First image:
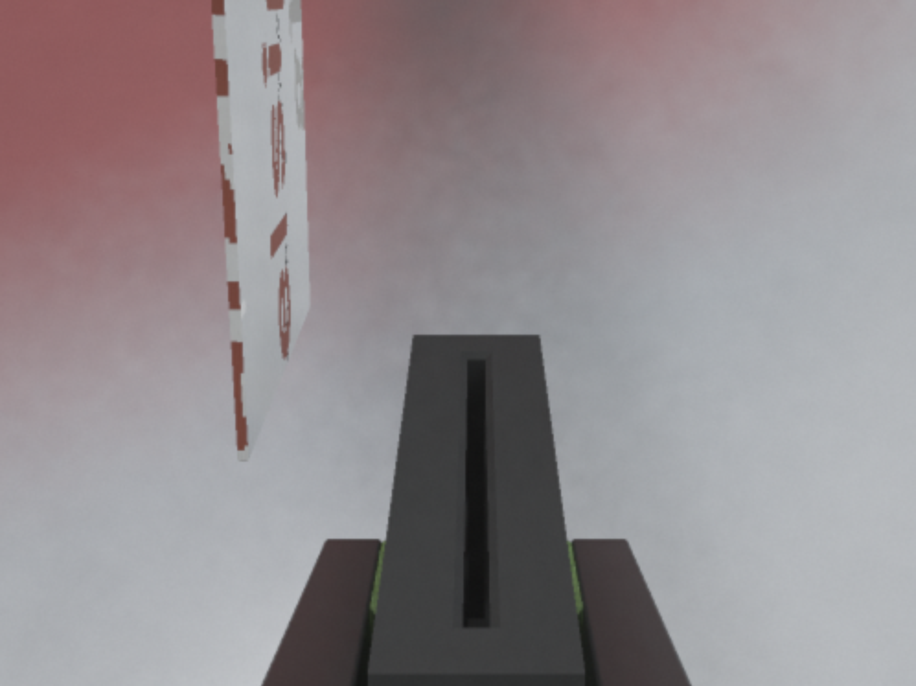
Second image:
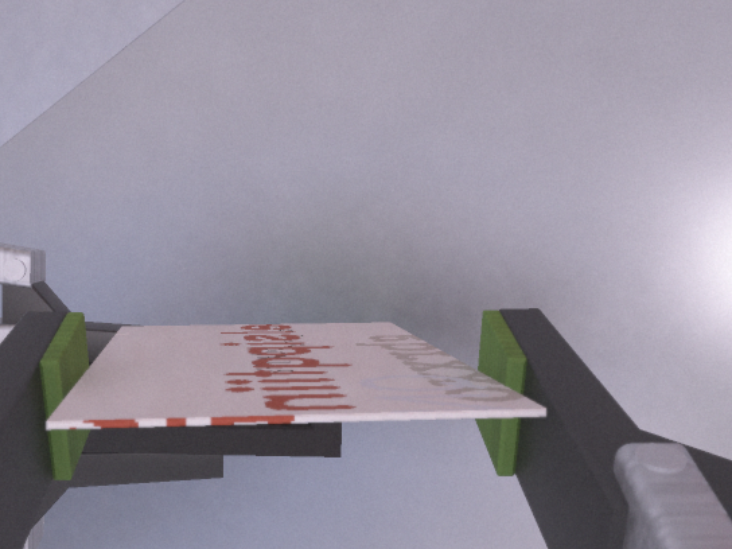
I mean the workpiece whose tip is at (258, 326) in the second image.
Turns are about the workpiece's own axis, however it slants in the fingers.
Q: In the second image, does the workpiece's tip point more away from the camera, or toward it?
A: Away
